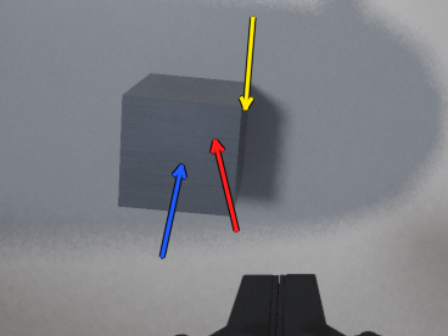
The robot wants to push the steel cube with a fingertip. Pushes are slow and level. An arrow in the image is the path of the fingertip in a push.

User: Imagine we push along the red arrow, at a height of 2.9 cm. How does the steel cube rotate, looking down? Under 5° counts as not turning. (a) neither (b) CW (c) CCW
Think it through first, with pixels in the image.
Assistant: The push goes from [236, 230] to [215, 141].
In the image, it goes mostly up.
The center of mass is at [188, 140].
The push's line passes right of the center of mass.
Pushing up, right of the center of mass, turns it counterclockwise.
Answer: c
